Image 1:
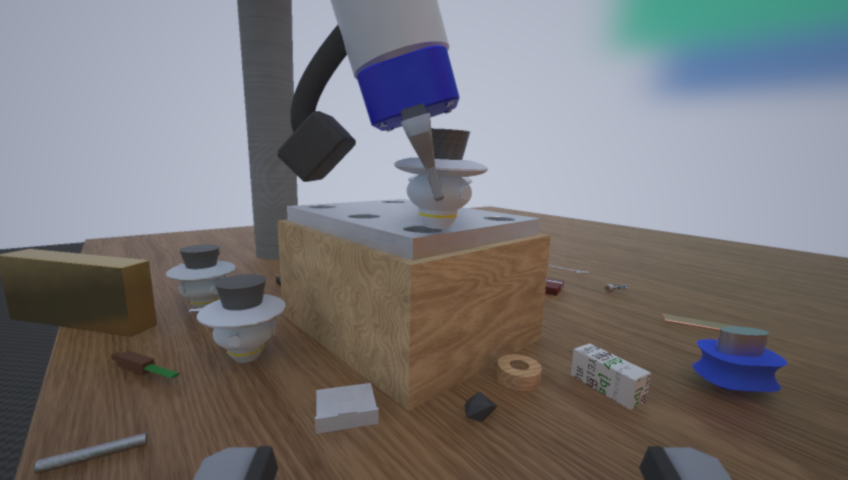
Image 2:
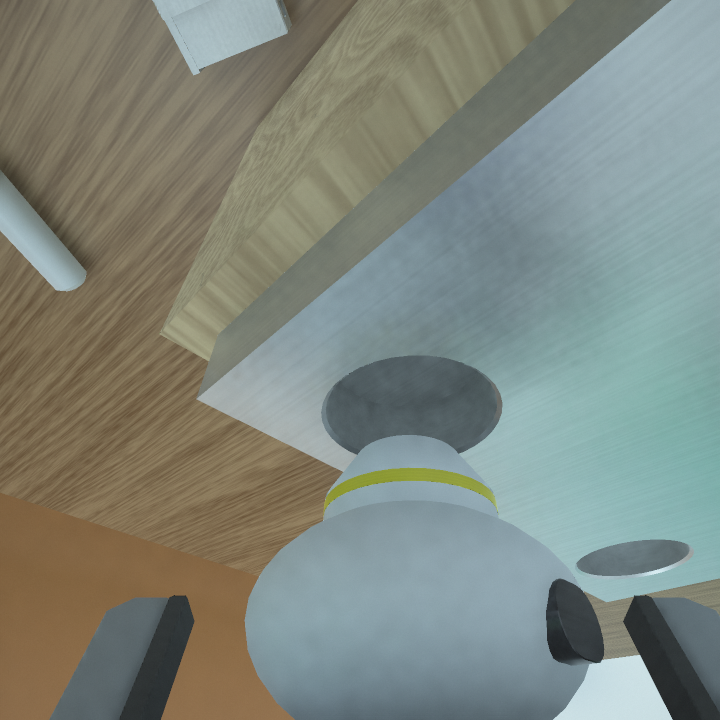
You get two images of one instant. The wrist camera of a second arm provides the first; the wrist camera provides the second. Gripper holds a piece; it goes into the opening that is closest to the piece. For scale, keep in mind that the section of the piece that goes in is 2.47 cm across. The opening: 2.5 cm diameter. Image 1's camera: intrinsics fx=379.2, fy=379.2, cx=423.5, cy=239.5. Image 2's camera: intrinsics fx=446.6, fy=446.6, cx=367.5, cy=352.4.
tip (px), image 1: [437, 226]
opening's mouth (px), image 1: [422, 229]
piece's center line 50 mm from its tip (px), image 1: [442, 146]
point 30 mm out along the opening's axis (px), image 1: [423, 181]
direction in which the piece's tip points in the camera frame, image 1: [-0.05, 0.97, 0.23]
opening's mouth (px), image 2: [410, 417]
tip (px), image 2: [407, 462]
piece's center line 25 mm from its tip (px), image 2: [415, 650]
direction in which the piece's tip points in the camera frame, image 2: [0.02, -0.74, 0.68]
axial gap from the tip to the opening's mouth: 2 mm
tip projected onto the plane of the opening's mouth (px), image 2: [406, 451]
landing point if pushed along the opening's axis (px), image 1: [436, 229]
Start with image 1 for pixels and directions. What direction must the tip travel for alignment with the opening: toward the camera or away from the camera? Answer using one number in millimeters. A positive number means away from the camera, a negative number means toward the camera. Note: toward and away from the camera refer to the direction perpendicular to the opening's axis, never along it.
0
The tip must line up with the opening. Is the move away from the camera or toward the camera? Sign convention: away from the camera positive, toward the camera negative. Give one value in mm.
0
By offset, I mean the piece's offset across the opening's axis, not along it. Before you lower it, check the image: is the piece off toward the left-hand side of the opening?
No
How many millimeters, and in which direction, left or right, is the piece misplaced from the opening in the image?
9 mm, right
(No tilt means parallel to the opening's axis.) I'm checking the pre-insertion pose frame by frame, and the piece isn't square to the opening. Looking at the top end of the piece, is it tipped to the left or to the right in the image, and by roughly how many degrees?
To the right, about 2°
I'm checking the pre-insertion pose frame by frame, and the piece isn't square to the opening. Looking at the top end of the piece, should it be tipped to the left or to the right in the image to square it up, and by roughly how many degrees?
To the left, about 2°
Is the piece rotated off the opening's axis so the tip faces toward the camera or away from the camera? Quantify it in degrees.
away, 1°
